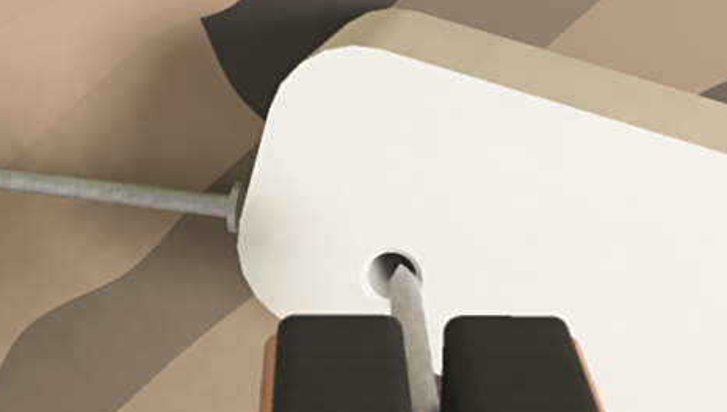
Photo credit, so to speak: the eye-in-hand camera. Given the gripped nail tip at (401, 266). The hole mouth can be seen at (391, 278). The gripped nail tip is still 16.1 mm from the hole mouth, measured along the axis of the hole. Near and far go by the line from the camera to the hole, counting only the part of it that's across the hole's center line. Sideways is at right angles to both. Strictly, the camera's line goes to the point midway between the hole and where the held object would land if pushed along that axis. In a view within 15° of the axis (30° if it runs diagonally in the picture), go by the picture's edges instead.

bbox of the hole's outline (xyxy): [366, 254, 415, 301]
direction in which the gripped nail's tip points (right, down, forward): [0.00, -0.29, 0.96]
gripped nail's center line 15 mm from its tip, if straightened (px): (378, 322)
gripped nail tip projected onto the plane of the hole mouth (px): (420, 219)
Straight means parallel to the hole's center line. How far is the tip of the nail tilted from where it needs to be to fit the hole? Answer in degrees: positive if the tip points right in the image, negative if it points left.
-12°
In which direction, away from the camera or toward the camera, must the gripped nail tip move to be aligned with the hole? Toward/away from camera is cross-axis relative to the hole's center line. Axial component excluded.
away
